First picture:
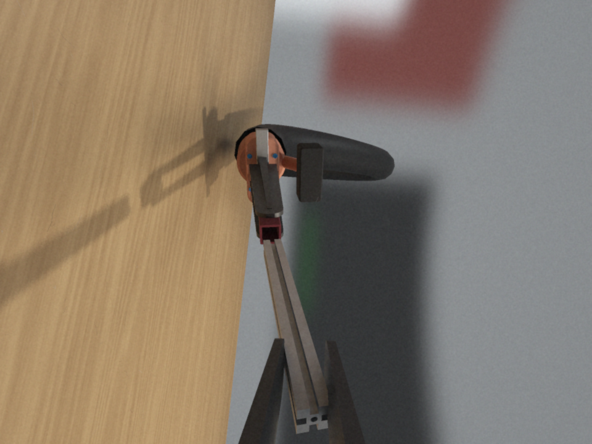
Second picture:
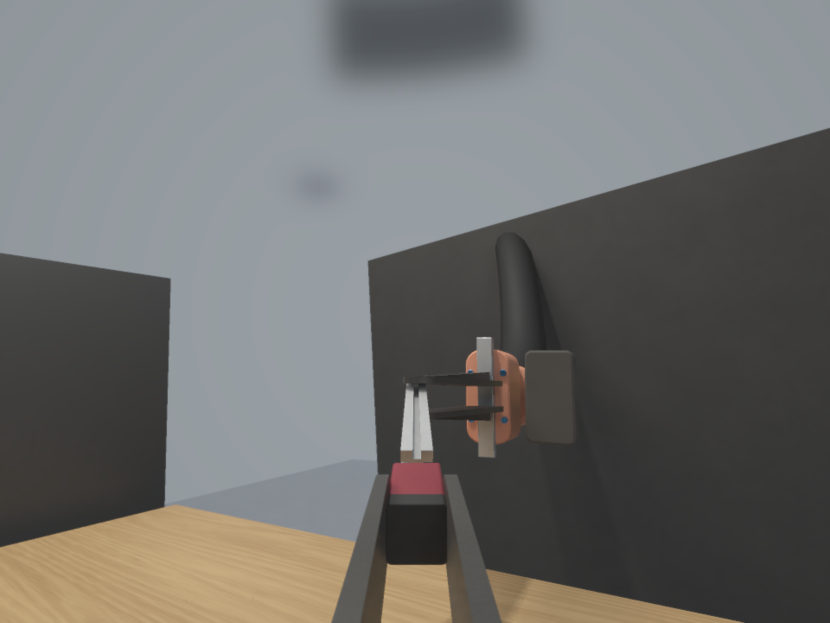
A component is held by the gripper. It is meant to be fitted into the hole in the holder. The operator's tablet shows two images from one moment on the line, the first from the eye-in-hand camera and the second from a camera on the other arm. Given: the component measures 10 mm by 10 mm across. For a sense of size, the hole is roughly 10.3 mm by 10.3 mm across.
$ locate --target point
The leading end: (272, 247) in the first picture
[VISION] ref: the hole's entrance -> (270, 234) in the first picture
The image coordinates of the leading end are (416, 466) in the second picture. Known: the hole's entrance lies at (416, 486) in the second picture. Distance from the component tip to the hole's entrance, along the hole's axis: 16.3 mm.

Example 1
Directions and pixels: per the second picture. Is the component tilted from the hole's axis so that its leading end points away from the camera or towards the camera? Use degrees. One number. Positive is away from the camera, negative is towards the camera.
3
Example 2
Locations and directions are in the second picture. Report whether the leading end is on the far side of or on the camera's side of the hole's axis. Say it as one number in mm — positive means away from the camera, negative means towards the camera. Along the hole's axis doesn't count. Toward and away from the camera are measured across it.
0.0
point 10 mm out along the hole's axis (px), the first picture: (271, 242)
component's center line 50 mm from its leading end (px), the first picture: (285, 303)
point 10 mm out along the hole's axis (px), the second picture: (416, 473)
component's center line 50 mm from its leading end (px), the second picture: (416, 419)
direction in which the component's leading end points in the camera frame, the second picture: [0.00, 0.05, -1.00]
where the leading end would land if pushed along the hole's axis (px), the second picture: (416, 486)
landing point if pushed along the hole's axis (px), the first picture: (270, 234)
